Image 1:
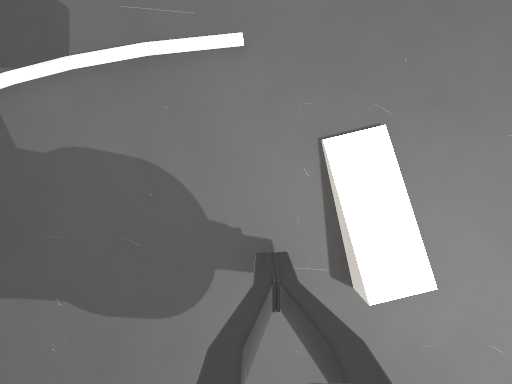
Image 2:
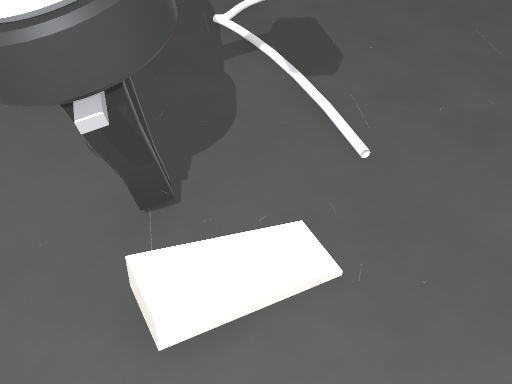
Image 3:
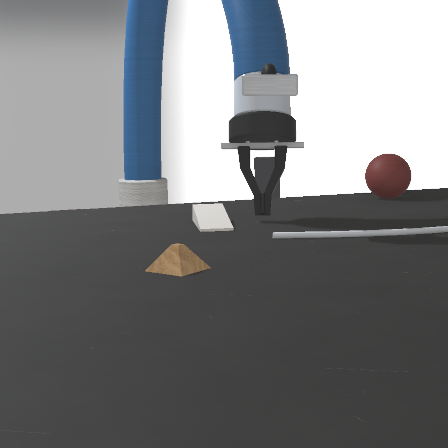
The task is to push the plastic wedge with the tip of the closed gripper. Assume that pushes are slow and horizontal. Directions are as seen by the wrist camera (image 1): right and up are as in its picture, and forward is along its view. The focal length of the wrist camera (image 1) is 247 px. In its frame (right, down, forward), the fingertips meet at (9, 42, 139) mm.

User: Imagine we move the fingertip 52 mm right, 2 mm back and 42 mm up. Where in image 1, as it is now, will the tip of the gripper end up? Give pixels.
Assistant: (364, 192)

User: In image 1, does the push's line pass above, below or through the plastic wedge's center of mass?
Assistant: Above it

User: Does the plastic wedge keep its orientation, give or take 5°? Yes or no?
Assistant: No

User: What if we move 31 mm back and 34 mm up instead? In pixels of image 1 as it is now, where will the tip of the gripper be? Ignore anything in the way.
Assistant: (276, 210)
